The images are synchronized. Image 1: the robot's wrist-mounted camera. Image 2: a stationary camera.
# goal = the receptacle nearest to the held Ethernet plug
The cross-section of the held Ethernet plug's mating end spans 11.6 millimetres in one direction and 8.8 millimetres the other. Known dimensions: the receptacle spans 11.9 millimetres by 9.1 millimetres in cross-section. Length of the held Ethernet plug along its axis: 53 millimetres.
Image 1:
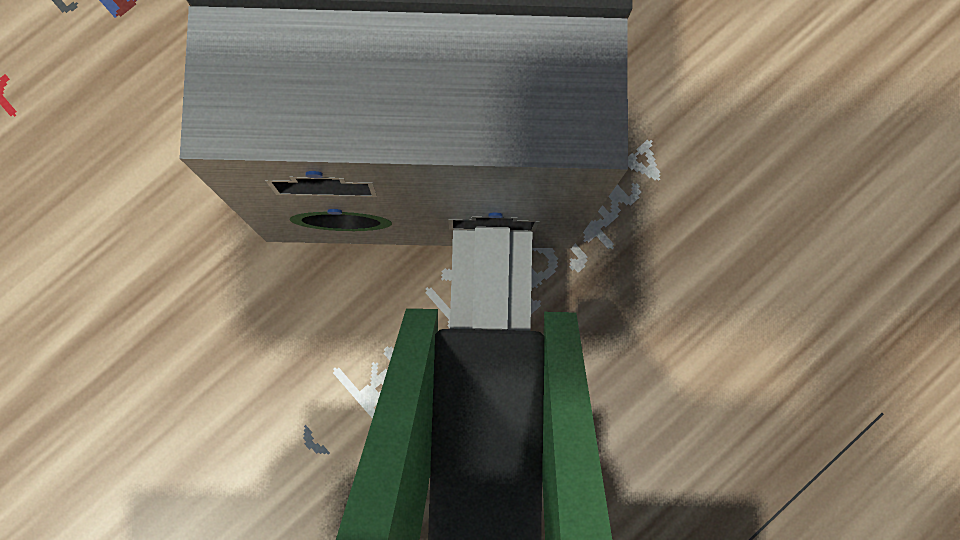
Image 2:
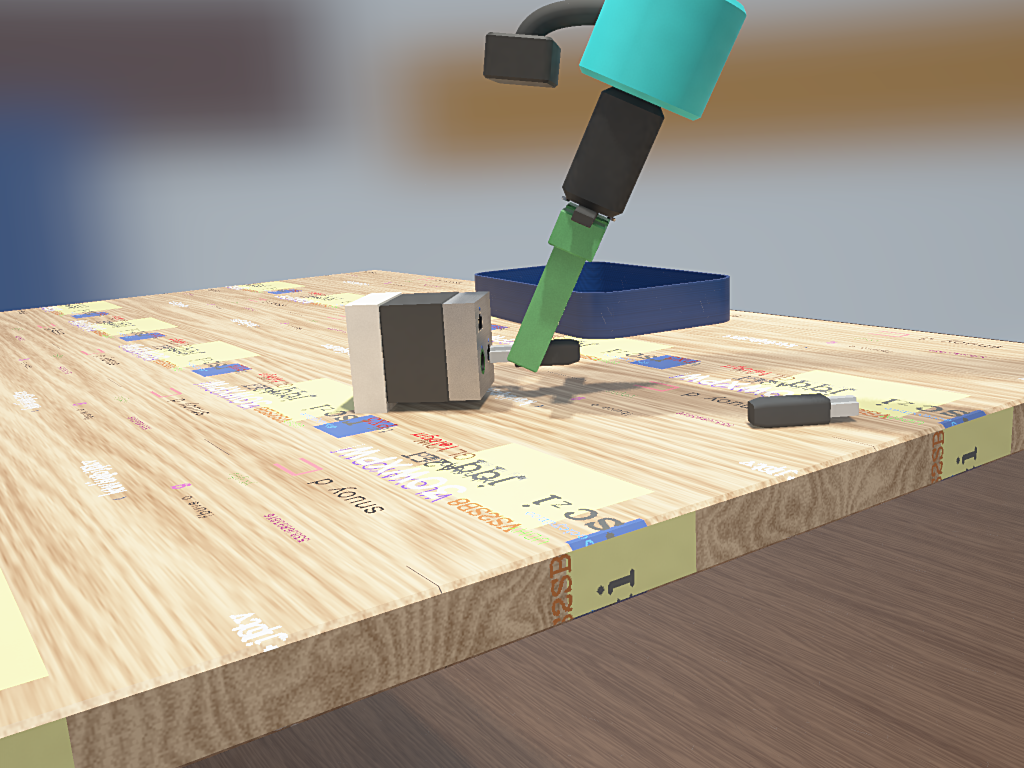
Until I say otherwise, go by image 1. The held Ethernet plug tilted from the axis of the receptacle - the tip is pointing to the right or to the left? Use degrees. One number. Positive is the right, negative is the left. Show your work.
Tip at [492, 234]
30 mm back along its center line: [487, 437]
If it were straight, that would be at [489, 437]
The difference has a component of 2.0 px to the left
At about 6.9 px/mm, that's 2.0 / 6.9 = 0.3 mm
Its tail end leans asin(0.3 / 30) = 1° that way, so its tip points to the right
=> +1

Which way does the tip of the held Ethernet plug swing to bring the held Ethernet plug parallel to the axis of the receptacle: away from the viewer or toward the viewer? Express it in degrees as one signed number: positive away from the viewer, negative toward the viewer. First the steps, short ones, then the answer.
If it were straight, the held Ethernet plug would be seen about 80° from end-on
It's seen about 79° from end-on
Its tail end leans 80 - 79 = 1° toward the viewer, so its tip points away from the viewer
=> -1

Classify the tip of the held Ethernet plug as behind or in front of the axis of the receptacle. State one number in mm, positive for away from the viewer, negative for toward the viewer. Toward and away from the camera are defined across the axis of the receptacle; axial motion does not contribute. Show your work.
Image 1: tip at [492, 234], receptacle at [492, 225]
Image 2: tip at [491, 355], receptacle at [489, 354]
Let g be the gap along the axis, d the offset away from image 1's camera, and s the offset to the right in image 1
s ≈ 0.0 mm
In image 1 it looks 1.3 mm out along the axis: 0.98 g + 0.19 d = 1.3
In image 2 it looks 0.8 mm across the axis (down is positive): 0.97 d - 0.22 s = 0.8
Solving: g = 1.2 mm, d = 0.8 mm
=> +0.8

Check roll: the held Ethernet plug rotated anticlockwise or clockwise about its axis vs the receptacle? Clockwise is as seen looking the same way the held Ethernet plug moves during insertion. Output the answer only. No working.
anticlockwise

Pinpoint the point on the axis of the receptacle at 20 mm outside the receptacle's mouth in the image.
[490, 359]

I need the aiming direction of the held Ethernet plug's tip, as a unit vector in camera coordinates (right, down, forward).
[0.03, -0.99, 0.16]

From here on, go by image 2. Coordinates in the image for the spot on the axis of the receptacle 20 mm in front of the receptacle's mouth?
[521, 353]

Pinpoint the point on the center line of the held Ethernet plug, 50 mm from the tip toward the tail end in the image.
[573, 351]

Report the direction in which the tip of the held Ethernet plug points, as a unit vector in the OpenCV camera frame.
[-0.99, 0.04, 0.16]

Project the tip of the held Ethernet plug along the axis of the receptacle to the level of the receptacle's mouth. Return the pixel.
[489, 355]

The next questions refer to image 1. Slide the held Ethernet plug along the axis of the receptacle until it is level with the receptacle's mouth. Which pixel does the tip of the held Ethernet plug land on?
[493, 226]

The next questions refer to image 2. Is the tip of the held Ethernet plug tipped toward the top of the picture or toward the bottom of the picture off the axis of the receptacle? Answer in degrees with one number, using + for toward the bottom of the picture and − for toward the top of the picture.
+1
